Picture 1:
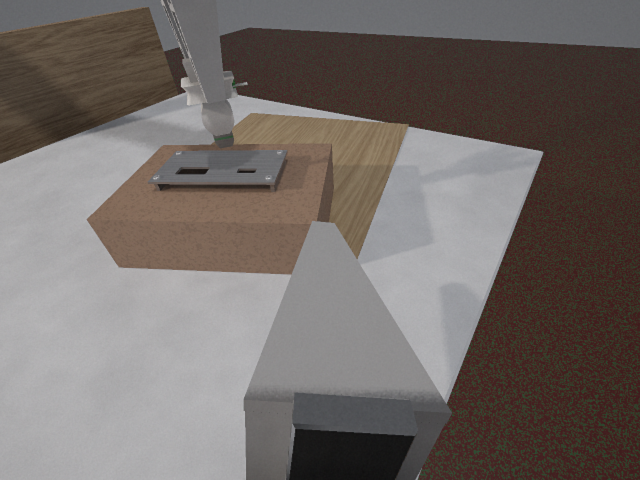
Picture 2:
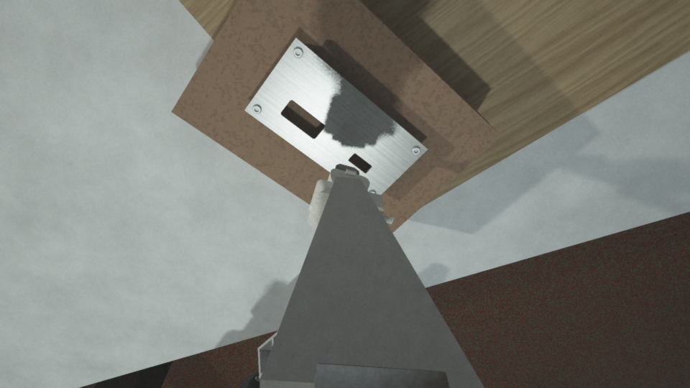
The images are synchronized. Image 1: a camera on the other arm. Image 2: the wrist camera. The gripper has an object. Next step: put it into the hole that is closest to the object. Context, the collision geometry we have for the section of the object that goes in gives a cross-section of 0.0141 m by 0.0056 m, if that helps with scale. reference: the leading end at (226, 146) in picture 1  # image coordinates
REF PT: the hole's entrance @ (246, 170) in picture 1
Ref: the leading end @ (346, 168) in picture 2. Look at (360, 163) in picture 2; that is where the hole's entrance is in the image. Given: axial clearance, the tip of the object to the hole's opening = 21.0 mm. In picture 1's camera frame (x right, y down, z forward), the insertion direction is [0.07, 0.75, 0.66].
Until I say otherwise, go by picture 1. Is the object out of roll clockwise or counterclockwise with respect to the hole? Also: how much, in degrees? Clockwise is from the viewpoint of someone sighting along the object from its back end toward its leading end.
Counterclockwise, 23°
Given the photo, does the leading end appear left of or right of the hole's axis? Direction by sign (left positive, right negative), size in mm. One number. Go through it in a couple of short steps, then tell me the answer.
Leading end at (226, 146), hole at (246, 170)
Gap along the axis ≈ 21.0 mm
Pushed straight in, it lands at (232, 170)
Its miss has a component of 13.5 px left
Scale that way ≈ 1.27 px/mm
Offset = 13.5 / 1.27 = 10.6 mm
So: 10.6
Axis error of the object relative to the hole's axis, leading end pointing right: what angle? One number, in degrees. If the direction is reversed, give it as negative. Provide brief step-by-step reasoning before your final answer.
Leading end at (226, 146)
30 mm back along its center line: (215, 106)
If it were straight, that would be at (215, 106)
The difference has a component of 0.3 px left
At about 1.46 px/mm, that's 0.3 / 1.46 = 0.2 mm
Its back end leans asin(0.2 / 30) = 0° that way
So: 0
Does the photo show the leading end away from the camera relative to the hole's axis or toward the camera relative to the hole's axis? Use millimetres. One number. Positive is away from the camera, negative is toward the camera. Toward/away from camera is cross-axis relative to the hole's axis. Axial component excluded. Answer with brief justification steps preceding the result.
Picture 1: leading end at (226, 146), hole at (246, 170)
Picture 2: leading end at (346, 168), hole at (360, 163)
Let g be the gap along the axis, d the offset away from picture 1's camera, and s the offset to the right in picture 1
s ≈ -10.7 mm
In picture 1 it looks 20.5 mm out along the axis: 0.88 g + 0.47 d + 0.01 s = 20.5
In picture 2 it looks 2.1 mm out along the axis: 0.44 g - 0.84 d + 0.32 s = 2.1
Solving: g = 21.0 mm, d = 4.4 mm
So: 4.4
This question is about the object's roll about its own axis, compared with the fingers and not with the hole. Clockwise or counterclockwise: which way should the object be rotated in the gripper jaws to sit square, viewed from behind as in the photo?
Counterclockwise
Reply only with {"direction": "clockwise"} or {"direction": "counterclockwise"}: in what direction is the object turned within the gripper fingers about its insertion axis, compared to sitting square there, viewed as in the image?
{"direction": "clockwise"}
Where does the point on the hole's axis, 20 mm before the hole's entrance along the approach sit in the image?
(241, 147)
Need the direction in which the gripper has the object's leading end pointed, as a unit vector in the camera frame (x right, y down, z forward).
[0.06, 0.73, 0.69]
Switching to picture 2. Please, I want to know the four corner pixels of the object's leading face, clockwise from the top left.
(339, 163), (354, 167), (353, 172), (337, 168)
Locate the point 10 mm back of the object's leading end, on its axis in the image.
(346, 176)
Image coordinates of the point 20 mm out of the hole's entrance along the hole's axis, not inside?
(361, 178)
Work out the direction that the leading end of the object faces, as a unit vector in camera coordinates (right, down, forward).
[0.02, -0.54, 0.84]
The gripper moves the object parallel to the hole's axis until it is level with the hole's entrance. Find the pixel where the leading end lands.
(346, 153)
